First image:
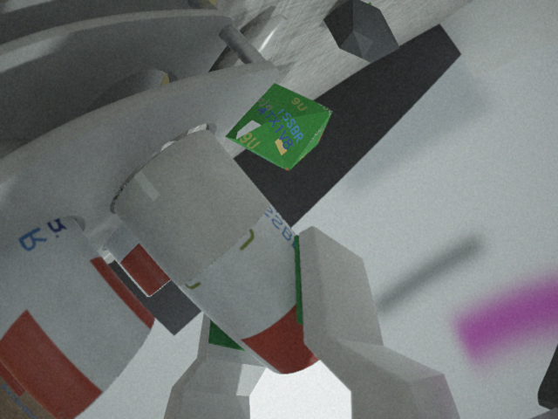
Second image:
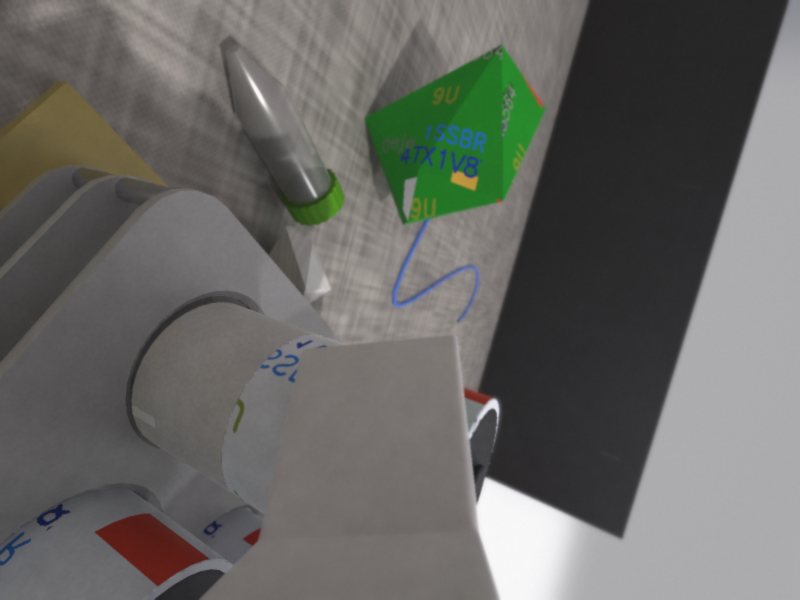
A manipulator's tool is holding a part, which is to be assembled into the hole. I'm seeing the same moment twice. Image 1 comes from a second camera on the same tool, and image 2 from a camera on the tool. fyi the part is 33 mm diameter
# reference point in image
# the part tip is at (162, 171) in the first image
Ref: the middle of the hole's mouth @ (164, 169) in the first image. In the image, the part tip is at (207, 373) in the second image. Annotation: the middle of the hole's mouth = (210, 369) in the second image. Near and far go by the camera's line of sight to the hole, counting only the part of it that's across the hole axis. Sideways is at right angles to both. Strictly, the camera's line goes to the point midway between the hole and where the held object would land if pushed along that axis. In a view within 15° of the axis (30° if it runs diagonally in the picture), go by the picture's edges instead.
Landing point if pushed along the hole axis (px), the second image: (206, 373)
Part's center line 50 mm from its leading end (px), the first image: (282, 307)
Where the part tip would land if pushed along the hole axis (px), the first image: (162, 170)
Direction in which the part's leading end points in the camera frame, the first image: [-0.63, -0.76, -0.15]
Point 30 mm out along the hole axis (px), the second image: (316, 420)
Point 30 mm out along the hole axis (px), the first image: (235, 255)
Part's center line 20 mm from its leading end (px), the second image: (274, 406)

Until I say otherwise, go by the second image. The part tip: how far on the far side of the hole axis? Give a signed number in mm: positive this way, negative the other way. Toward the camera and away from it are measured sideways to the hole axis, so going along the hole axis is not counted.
-0.6
